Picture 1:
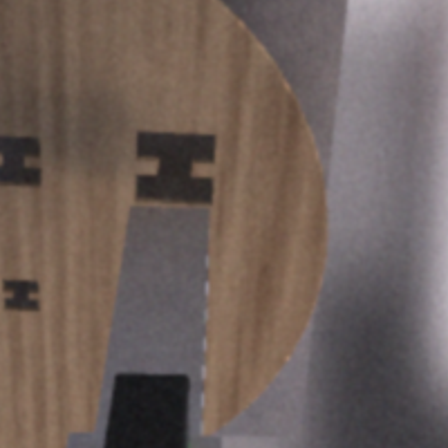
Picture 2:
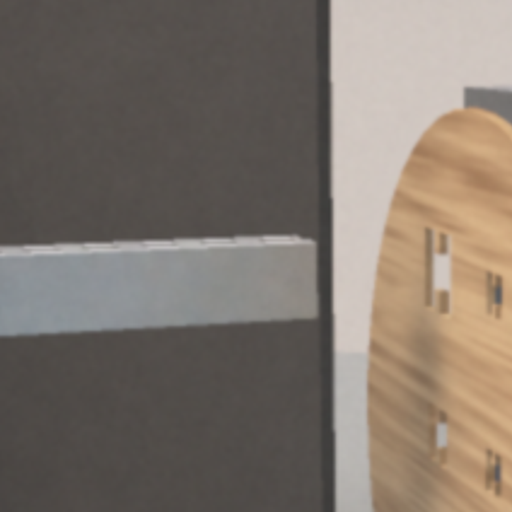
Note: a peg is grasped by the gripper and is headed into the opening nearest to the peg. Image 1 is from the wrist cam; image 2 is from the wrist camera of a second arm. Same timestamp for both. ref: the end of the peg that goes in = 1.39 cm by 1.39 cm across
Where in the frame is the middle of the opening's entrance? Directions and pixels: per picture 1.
(174, 168)
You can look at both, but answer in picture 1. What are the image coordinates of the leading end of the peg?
(170, 240)
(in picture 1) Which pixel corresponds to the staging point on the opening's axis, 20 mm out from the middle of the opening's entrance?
(169, 219)
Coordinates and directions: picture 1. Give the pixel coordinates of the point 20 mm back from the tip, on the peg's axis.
(163, 307)
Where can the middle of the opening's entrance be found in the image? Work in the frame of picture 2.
(437, 272)
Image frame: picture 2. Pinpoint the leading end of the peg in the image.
(306, 276)
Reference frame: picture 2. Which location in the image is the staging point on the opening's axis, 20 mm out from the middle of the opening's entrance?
(335, 276)
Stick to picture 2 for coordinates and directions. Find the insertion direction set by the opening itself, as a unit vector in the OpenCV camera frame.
[0.94, -0.05, 0.33]
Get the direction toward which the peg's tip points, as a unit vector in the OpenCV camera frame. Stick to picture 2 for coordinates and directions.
[0.93, -0.05, 0.36]
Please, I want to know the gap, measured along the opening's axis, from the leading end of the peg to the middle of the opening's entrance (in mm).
25.8
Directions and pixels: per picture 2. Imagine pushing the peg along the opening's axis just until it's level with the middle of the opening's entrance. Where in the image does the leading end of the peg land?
(438, 270)
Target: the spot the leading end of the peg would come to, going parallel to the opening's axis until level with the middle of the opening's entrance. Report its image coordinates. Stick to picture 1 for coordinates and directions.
(176, 172)
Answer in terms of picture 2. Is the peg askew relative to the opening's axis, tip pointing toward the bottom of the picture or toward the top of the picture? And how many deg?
0.2° up
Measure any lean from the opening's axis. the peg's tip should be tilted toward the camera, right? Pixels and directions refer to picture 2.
yes
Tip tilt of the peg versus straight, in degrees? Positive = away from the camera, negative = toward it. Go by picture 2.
+1.6°
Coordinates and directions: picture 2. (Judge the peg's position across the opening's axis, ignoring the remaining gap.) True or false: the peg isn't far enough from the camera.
True
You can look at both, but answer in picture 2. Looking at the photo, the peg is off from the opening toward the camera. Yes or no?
Yes
